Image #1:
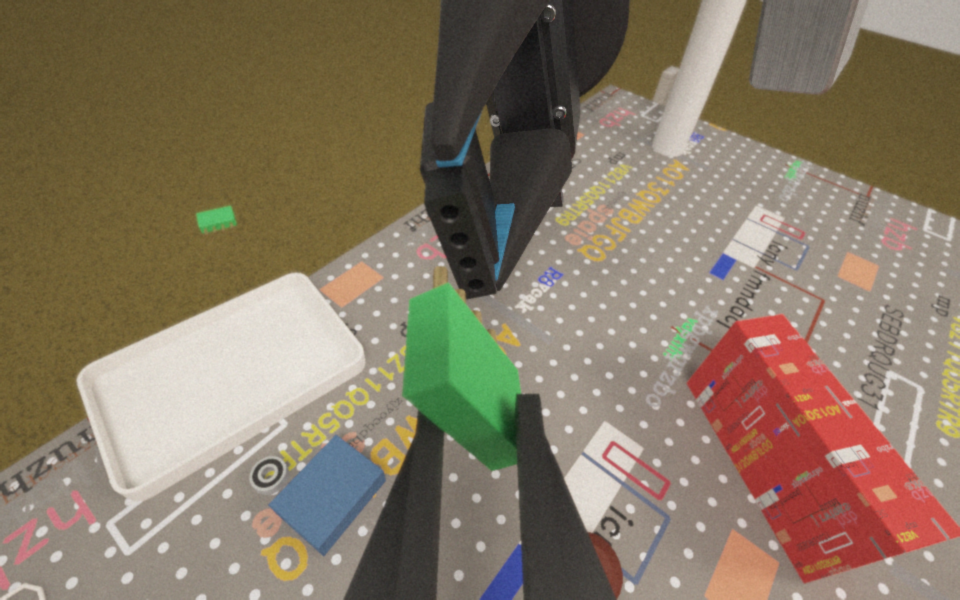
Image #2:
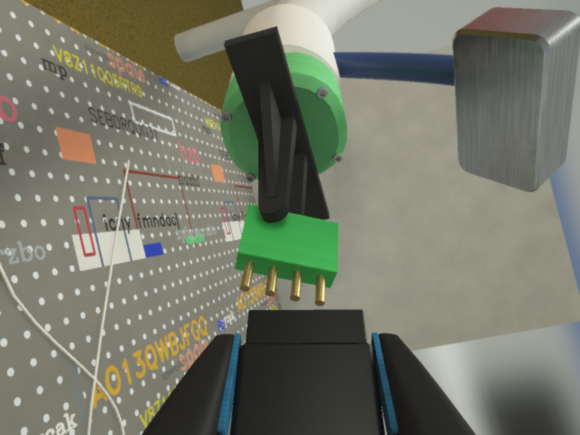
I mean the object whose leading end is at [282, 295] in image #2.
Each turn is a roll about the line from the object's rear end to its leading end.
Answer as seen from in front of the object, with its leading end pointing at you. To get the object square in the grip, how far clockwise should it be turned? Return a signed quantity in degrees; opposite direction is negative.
-28
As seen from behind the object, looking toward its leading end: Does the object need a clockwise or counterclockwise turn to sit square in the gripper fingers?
Clockwise
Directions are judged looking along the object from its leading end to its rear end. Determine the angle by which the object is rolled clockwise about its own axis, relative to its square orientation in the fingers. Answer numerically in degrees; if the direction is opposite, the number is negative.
28
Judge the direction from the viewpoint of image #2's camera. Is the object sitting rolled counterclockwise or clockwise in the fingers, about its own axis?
Clockwise
